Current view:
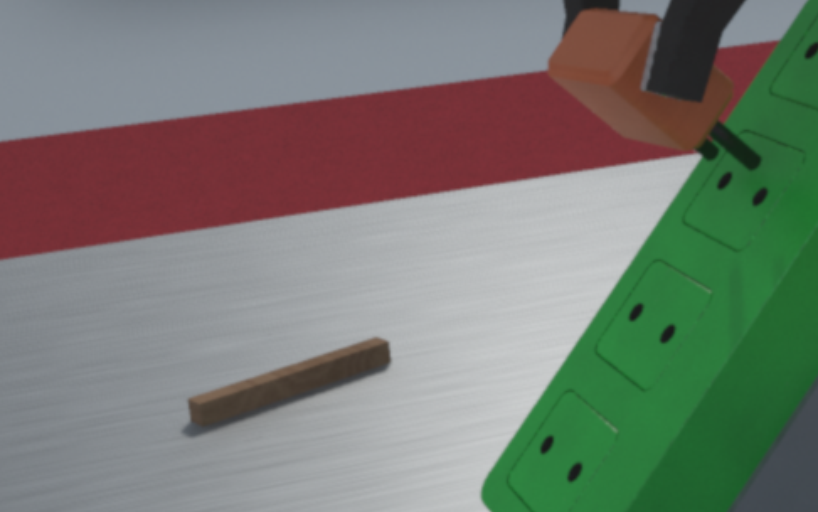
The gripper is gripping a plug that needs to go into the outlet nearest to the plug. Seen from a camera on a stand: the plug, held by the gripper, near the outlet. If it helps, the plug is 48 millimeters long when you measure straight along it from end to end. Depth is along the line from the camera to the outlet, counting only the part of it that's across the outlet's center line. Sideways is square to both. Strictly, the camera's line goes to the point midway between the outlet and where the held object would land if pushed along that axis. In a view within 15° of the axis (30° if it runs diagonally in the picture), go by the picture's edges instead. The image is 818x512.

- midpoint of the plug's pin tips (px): [734, 159]
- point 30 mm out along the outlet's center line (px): [652, 121]
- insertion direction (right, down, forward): [0.73, 0.52, 0.45]
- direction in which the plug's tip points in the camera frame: [0.69, 0.55, 0.47]
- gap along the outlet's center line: 5.7 mm
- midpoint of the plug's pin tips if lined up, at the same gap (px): [725, 176]
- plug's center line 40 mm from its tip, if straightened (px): [612, 67]
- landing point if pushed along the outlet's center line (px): [751, 172]

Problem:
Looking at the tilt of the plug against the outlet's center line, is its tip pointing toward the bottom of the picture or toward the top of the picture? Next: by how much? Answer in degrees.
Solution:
down, 3°

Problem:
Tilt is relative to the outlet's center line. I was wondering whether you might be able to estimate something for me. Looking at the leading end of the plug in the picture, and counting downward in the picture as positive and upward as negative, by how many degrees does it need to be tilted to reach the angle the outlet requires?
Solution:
-3°

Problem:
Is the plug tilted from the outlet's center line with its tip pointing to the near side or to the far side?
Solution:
far side

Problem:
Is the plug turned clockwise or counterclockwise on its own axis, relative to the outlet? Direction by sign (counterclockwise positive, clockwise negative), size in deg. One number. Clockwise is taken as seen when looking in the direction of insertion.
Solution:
+6
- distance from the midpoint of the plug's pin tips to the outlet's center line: 4.7 mm
